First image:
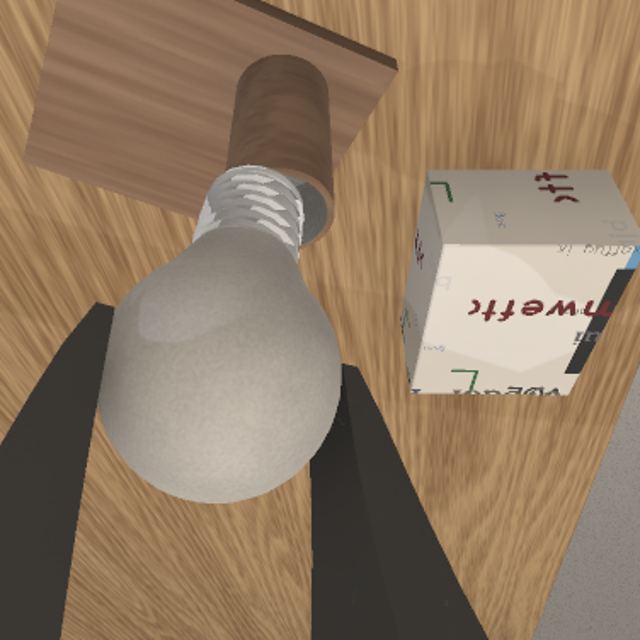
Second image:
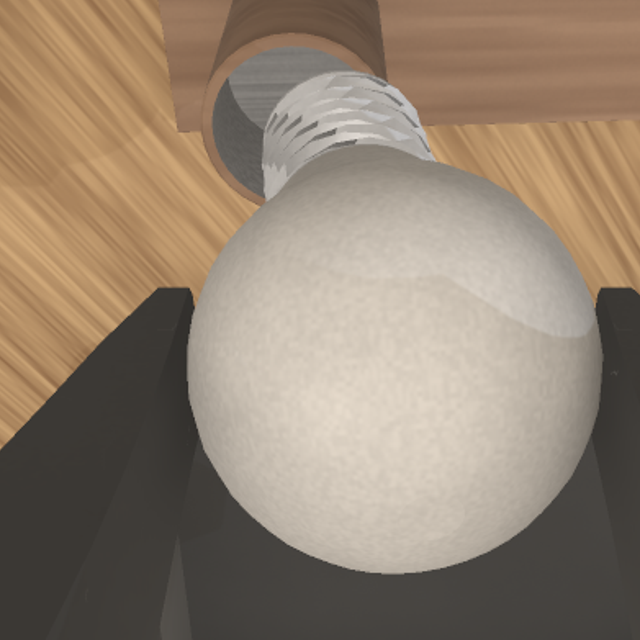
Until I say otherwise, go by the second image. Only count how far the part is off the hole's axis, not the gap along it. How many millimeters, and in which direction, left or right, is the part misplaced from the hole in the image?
7.1 mm, right
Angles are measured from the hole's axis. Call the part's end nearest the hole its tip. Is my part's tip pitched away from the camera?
No.
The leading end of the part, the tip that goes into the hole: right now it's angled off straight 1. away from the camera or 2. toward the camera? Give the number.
2
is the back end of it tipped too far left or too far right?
right
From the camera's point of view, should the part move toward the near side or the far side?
Toward the near side.
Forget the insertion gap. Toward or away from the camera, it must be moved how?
Toward the camera
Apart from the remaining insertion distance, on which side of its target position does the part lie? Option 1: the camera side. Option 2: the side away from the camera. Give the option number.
2
